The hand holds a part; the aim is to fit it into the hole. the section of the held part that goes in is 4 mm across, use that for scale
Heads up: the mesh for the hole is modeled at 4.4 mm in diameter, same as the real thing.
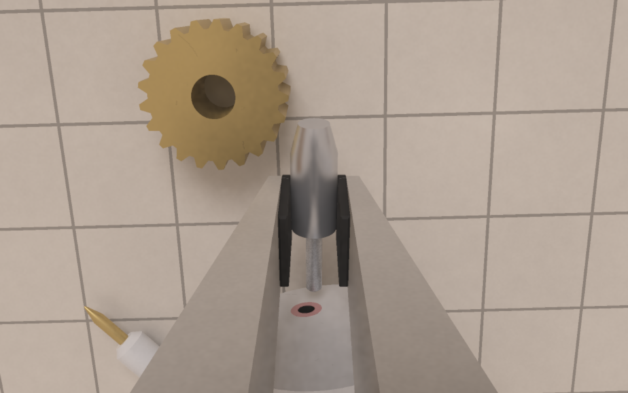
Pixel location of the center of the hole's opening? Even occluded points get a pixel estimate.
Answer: [306, 309]

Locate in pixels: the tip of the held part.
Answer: [313, 288]

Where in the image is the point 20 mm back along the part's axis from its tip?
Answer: [313, 219]

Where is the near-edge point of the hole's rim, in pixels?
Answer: [306, 313]

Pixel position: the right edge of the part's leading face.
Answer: [319, 288]

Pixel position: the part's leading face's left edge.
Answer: [308, 288]

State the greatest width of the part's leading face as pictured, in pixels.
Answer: 11

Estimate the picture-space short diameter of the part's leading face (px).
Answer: 6

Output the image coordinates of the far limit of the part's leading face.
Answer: [313, 285]

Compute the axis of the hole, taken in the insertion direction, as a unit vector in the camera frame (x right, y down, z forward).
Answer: [0.11, 0.95, 0.29]

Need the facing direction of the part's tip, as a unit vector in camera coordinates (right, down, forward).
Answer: [0.00, 0.89, 0.45]

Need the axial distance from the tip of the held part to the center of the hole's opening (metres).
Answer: 0.004

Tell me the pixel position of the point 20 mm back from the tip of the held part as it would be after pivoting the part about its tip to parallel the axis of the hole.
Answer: [305, 214]

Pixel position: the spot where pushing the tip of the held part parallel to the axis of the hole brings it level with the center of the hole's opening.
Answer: [315, 302]

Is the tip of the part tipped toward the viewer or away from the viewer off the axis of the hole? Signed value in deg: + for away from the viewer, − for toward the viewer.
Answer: 10

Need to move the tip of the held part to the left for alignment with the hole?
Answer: Yes

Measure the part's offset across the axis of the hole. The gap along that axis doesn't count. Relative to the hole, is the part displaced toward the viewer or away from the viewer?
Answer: Away from the viewer

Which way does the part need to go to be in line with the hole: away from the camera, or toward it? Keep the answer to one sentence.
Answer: It needs to go toward the camera.

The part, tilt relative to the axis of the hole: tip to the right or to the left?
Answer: Left

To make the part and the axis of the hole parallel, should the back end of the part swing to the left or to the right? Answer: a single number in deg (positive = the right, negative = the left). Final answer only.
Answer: -5
